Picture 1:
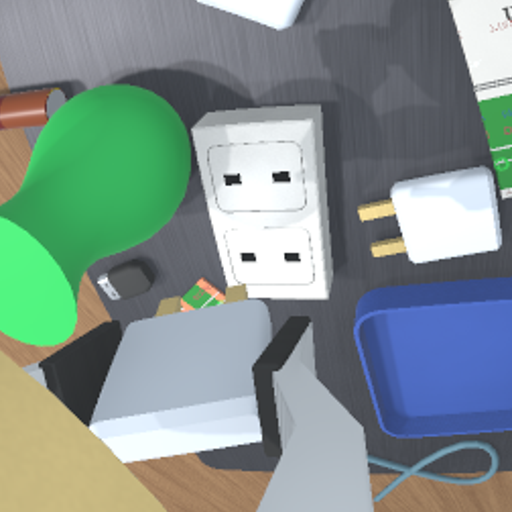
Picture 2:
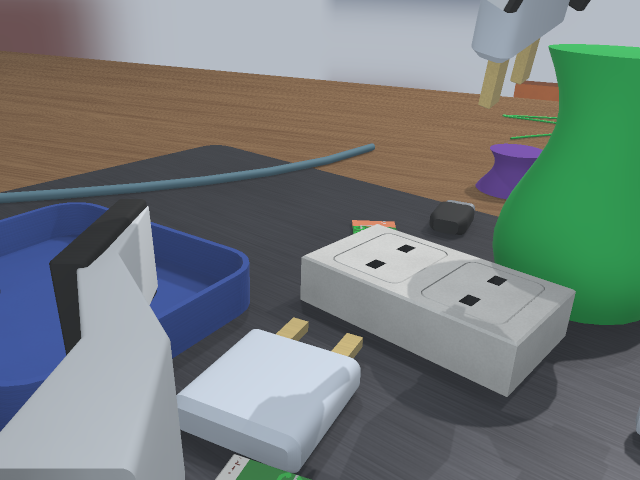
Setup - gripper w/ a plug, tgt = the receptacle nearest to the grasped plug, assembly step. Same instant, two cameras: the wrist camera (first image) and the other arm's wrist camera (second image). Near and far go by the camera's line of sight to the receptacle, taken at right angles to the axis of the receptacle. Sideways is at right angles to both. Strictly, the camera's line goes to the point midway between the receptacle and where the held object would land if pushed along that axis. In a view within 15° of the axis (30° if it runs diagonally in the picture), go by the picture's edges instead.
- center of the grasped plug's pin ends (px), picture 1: (204, 296)
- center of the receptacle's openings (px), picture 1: (256, 178)
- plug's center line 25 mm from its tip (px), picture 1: (194, 339)
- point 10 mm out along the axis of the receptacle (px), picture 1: (250, 189)
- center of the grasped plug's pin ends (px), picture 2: (504, 92)
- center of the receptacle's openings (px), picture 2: (483, 290)
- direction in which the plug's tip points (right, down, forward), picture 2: [-0.03, 0.73, 0.68]
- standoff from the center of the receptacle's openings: 72.4 mm
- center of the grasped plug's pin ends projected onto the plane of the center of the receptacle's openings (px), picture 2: (473, 286)
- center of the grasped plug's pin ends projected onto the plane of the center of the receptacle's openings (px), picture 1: (258, 187)
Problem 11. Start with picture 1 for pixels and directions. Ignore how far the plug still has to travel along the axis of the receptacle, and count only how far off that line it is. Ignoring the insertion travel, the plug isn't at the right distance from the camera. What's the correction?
Bring it closer to the camera.
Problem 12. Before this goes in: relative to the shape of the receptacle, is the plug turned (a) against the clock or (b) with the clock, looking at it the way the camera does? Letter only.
a
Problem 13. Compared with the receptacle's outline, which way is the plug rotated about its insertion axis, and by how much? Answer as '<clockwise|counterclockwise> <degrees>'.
counterclockwise 2
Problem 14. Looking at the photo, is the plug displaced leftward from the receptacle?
No
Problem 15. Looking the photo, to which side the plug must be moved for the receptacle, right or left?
Left
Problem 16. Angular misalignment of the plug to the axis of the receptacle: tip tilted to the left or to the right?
left
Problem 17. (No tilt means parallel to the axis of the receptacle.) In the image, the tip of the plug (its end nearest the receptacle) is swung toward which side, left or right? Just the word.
left
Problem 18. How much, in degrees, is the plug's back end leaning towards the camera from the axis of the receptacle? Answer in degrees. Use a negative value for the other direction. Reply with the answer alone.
+18
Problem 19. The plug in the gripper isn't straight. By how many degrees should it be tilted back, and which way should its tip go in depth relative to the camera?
18°, tip toward the camera
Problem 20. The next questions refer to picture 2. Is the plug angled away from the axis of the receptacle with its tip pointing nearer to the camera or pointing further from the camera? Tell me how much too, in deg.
further, 18°
